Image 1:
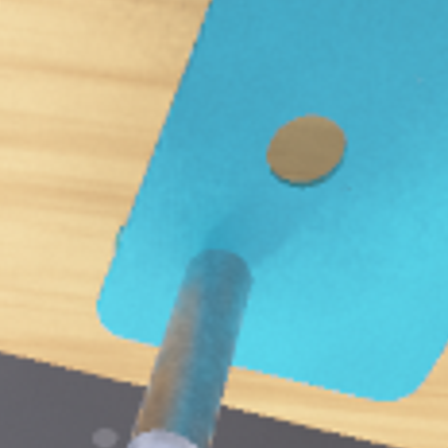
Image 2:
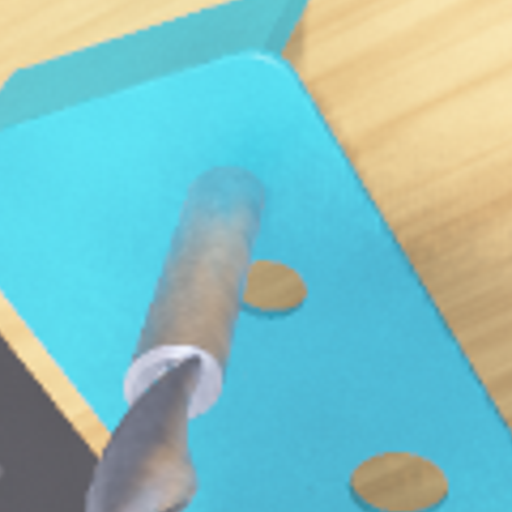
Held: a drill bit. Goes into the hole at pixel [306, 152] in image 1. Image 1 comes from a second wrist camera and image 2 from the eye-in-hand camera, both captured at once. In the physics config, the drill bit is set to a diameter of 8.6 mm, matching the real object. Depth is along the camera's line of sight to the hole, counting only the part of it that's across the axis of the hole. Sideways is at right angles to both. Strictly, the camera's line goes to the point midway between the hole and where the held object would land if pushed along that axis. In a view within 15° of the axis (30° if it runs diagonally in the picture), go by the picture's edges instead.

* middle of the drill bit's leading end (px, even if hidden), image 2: (227, 194)
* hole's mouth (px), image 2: (267, 290)
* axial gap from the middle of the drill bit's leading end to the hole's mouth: 3.2 mm
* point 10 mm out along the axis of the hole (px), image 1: (317, 196)
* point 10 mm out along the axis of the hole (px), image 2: (242, 350)
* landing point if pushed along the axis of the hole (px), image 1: (217, 260)
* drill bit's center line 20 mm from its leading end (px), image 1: (190, 372)
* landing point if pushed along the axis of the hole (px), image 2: (235, 177)
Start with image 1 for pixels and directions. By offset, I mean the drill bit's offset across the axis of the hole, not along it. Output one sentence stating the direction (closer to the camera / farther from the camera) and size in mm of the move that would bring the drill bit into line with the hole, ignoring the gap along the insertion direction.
Move it 11.9 mm closer to the camera.
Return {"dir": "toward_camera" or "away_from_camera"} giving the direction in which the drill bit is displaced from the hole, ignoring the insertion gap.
{"dir": "away_from_camera"}
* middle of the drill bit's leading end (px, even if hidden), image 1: (219, 274)
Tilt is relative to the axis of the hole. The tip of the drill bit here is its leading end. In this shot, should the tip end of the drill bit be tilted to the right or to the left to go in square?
It should be tilted to the left.
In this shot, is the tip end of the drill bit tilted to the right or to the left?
It's tilted to the right.
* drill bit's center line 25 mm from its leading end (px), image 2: (192, 319)
